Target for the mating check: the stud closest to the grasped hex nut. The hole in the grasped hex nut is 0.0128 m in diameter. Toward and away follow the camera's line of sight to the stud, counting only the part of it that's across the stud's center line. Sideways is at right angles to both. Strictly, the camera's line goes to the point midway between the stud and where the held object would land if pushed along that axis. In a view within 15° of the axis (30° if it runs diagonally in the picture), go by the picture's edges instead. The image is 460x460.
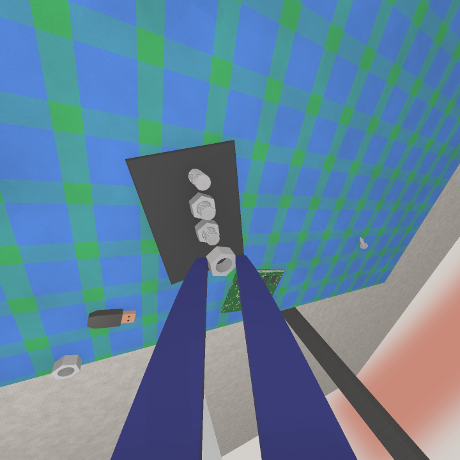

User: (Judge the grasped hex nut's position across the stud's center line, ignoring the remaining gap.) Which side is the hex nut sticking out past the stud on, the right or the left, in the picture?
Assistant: left
